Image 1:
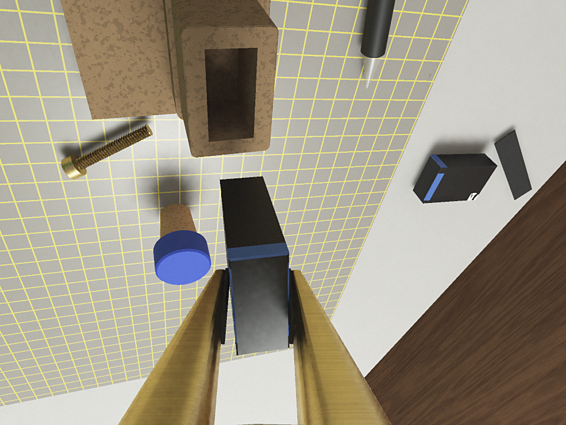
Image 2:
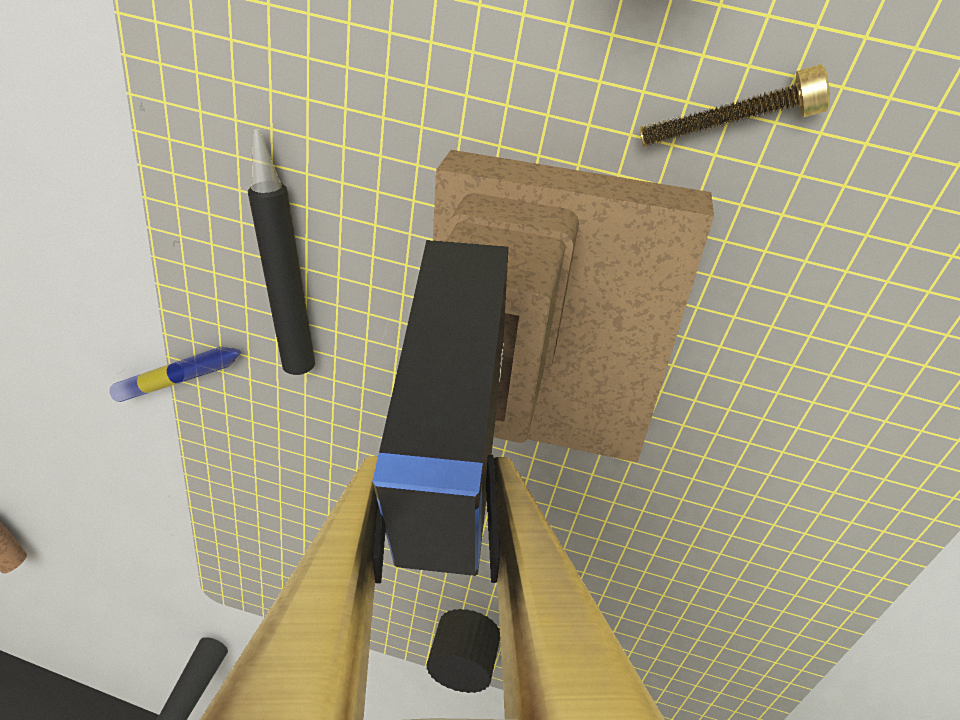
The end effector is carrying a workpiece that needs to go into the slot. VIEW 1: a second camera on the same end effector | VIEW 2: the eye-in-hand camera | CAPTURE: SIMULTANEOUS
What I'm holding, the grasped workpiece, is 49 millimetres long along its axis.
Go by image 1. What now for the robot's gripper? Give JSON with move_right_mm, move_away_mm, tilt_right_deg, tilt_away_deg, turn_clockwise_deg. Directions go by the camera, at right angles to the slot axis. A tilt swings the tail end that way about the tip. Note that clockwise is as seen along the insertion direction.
{"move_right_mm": 10.0, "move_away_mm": -32.5, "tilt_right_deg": 2, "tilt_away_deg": 18, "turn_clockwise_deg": 2}
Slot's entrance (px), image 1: x=231, y=98
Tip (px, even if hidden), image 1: x=243, y=218
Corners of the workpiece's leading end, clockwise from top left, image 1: x=221, y=180, x=261, y=177, x=264, y=252, x=227, y=256
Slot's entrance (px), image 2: x=478, y=365
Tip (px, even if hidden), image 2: x=468, y=301
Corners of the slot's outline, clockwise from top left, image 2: x=450, y=302, x=519, y=315, x=504, y=421, x=443, y=409
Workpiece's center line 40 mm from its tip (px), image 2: x=438, y=486
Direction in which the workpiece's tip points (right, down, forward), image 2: [0.11, -0.80, 0.60]
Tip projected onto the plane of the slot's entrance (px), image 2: x=493, y=245
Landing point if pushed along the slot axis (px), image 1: x=230, y=176
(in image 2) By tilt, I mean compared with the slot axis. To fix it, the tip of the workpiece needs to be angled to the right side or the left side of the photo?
It needs to be angled to the right side.
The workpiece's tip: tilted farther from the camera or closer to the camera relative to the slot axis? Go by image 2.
Closer
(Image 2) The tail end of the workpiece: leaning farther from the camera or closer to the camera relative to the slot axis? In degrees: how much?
Farther, 14°
